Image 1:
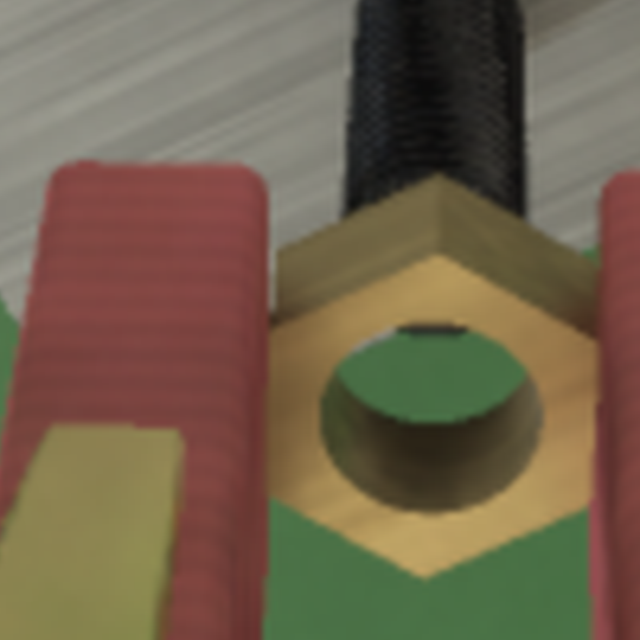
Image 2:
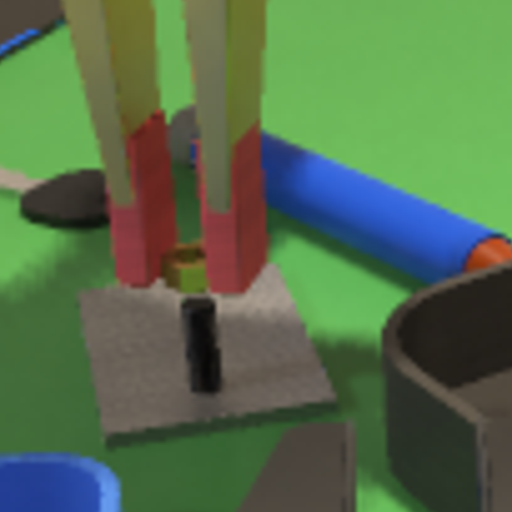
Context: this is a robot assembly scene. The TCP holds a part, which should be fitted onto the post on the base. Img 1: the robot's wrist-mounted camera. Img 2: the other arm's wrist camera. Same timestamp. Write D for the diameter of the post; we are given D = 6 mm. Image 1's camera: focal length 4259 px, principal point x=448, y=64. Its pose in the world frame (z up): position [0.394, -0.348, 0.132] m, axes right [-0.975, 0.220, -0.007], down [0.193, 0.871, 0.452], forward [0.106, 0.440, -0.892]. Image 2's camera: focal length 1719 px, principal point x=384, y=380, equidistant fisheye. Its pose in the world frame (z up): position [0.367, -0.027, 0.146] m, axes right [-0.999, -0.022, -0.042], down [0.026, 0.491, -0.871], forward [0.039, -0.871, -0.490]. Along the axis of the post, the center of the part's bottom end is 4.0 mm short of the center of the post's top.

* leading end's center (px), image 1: x=432, y=330
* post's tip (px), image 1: x=433, y=260
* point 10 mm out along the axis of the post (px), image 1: x=430, y=430
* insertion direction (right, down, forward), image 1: [0.01, -0.45, 0.89]
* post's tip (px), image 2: x=197, y=302
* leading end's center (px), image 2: x=195, y=281
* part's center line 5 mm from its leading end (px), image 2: x=192, y=254
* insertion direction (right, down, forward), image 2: [0.04, 0.87, 0.49]
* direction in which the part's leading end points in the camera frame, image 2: [0.04, 0.87, 0.49]
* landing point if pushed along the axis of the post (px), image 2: x=197, y=302
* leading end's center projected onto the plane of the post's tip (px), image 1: x=433, y=265
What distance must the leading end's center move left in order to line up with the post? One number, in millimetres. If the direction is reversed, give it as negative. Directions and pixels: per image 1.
0.0
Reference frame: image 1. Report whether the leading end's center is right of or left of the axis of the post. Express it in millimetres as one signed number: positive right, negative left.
0.0
